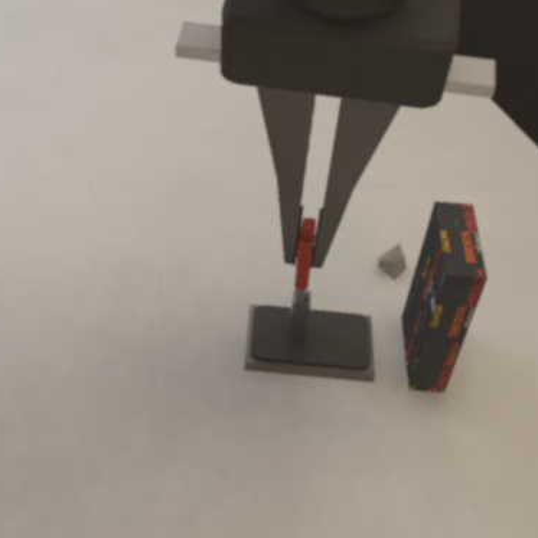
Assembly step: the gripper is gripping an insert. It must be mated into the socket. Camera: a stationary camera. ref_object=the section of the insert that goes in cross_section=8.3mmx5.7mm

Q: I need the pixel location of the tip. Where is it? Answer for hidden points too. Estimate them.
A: (300, 297)
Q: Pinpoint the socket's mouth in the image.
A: (302, 297)
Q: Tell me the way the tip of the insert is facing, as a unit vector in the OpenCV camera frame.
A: [0.01, 0.58, 0.81]
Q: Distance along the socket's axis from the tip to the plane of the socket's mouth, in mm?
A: 2.9 mm
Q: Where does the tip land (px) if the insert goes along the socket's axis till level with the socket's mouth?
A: (299, 301)
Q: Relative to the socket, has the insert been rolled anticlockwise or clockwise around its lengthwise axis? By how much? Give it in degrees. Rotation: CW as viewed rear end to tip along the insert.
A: Can't tell exactly from this view: somewhere between 13 degrees clockwise and 21 degrees anticlockwise. I'd look again from closer, or from another side.
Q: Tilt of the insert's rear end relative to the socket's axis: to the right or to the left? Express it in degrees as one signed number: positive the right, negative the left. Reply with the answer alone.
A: -2
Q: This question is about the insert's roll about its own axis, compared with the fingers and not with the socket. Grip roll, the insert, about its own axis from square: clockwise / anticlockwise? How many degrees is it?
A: Hard to tell from this view: probably between 18 degrees clockwise and 16 degrees anticlockwise. A closer look or another angle would help.
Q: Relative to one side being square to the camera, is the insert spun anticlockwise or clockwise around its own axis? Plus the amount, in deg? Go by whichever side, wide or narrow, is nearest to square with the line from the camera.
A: Can't tell exactly from this view: probably between 31 degrees clockwise and 3 degrees anticlockwise. I'd look again from closer, or from another side.
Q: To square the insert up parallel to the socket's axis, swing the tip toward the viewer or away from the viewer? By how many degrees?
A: Toward, 12 degrees
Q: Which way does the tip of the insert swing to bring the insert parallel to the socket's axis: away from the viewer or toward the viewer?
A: Toward
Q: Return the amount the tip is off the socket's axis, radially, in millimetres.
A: 3.8 mm
